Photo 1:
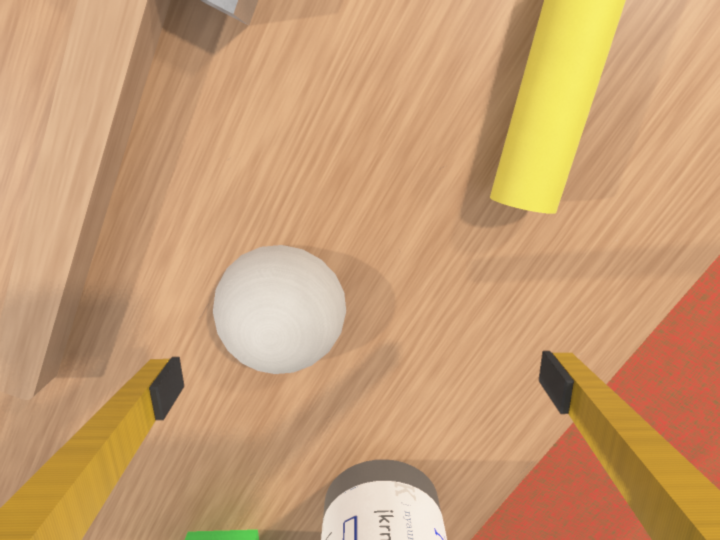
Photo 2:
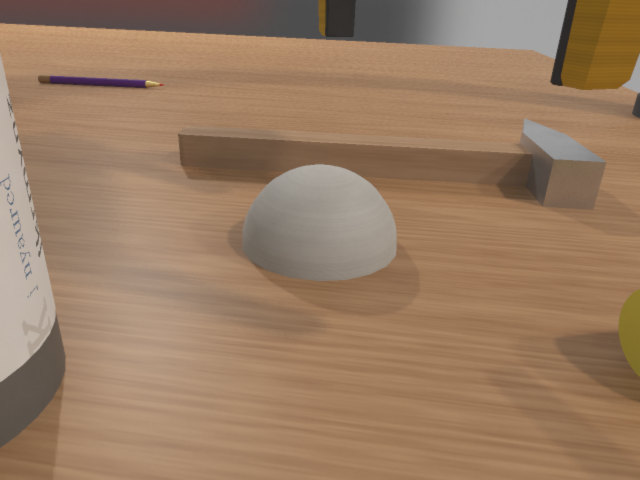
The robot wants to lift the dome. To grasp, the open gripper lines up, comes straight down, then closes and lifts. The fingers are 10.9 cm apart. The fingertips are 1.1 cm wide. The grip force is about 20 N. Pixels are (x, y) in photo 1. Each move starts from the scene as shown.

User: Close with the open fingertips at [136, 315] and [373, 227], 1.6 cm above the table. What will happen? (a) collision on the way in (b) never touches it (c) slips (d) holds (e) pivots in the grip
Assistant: c

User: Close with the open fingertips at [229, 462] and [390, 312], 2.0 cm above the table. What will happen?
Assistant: The fingers miss it, and close on air.
